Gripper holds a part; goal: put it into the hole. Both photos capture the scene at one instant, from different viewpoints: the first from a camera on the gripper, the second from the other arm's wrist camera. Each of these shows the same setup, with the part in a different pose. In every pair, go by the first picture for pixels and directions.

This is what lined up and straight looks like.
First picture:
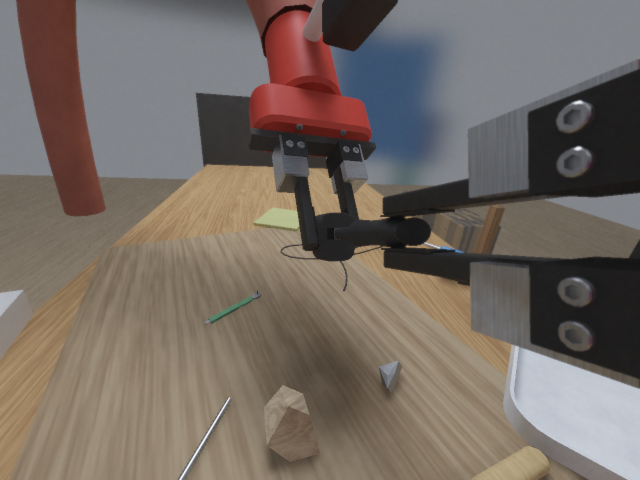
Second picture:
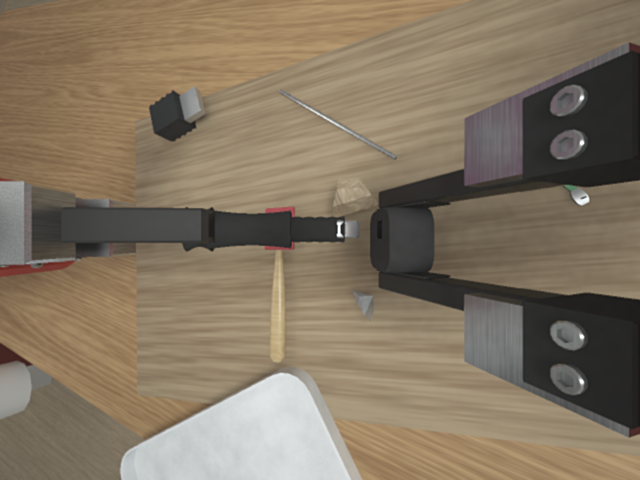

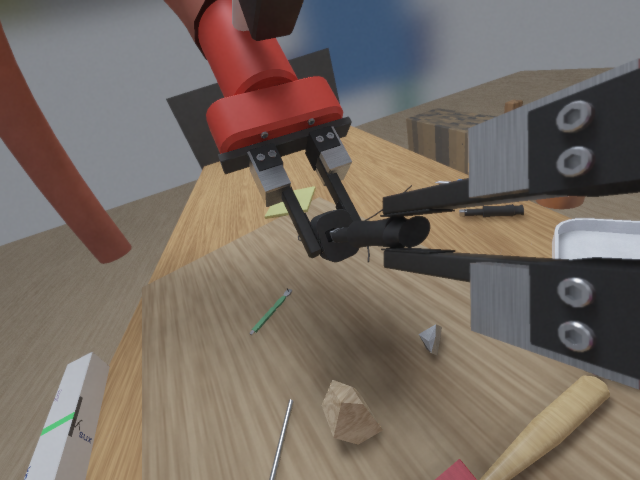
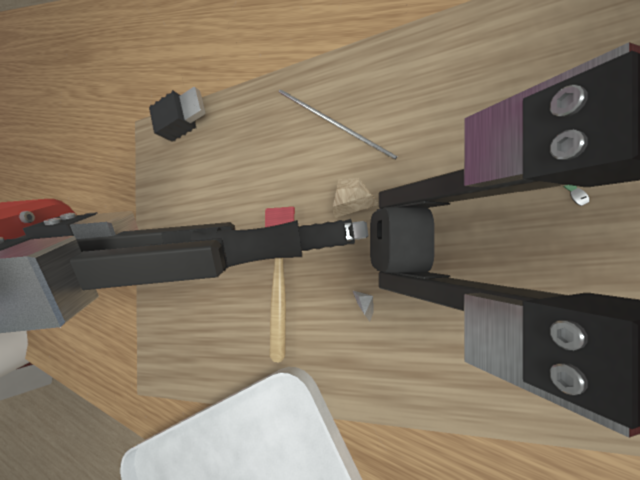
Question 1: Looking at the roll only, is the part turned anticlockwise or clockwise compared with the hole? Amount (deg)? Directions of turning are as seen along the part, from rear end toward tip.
2 degrees anticlockwise
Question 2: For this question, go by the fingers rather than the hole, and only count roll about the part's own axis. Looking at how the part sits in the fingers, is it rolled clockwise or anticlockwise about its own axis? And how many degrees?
23 degrees anticlockwise
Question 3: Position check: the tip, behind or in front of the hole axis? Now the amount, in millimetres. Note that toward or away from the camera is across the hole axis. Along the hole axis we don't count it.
0.0 mm
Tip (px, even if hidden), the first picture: (335, 235)

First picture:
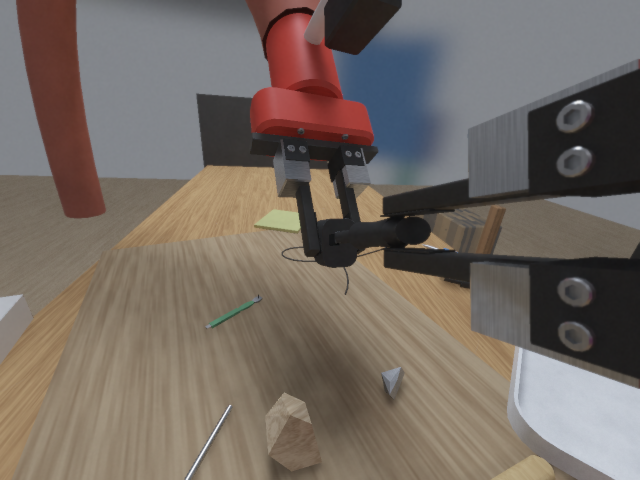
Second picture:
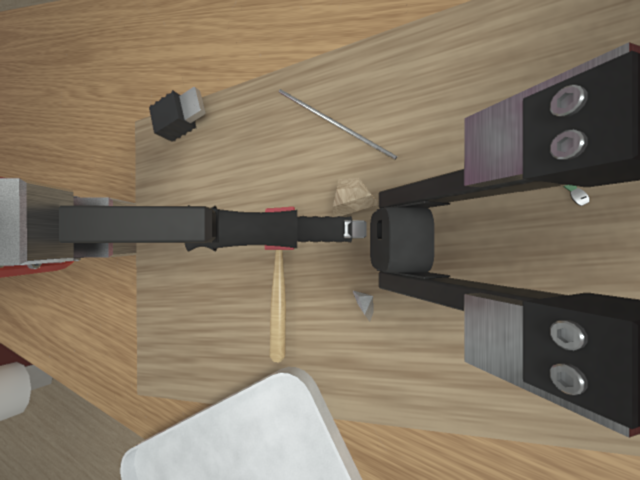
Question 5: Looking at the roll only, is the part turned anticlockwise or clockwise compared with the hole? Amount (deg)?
0 degrees
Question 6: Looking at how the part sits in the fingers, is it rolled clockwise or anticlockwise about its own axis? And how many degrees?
0 degrees
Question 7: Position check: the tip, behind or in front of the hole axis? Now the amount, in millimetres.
0.1 mm in front
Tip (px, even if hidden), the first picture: (338, 237)
